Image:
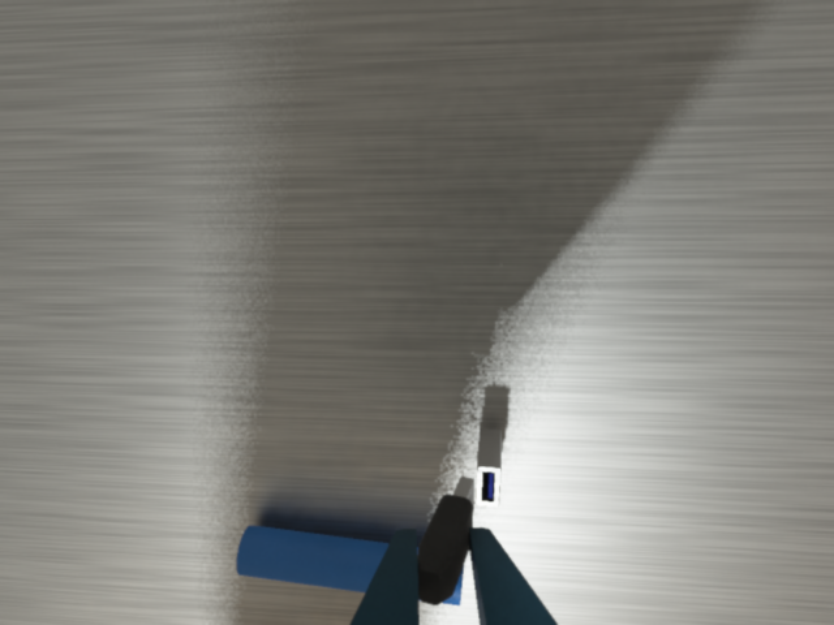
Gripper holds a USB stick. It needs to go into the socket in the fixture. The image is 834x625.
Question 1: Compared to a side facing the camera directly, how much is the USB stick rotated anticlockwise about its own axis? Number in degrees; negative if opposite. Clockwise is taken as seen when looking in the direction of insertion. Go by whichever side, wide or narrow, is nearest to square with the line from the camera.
17
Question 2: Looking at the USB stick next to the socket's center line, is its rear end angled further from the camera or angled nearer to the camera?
Further
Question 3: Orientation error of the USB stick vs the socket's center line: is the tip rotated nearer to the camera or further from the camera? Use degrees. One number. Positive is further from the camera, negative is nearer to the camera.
-3
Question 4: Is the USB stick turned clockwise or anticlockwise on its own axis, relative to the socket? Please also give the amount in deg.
Anticlockwise, 1°
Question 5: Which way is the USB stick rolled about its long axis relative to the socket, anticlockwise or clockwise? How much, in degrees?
Anticlockwise, 1°
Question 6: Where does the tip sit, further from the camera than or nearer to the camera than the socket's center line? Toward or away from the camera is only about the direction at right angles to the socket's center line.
Nearer
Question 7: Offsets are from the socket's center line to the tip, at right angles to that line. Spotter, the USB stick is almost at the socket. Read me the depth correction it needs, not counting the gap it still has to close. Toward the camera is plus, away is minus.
-10.2 mm
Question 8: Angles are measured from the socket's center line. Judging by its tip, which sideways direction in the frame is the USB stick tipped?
Right
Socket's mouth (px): (488, 486)
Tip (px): (467, 493)
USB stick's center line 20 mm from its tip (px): (449, 537)
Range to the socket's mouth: 22.3 cm
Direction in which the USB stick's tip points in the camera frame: [0.31, -0.37, 0.88]
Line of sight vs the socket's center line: 35°
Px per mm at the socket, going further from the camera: 2.5
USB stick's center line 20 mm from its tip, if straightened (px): (464, 536)
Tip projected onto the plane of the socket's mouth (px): (470, 459)
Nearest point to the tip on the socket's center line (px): (487, 522)
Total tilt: 12°
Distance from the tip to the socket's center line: 12.0 mm
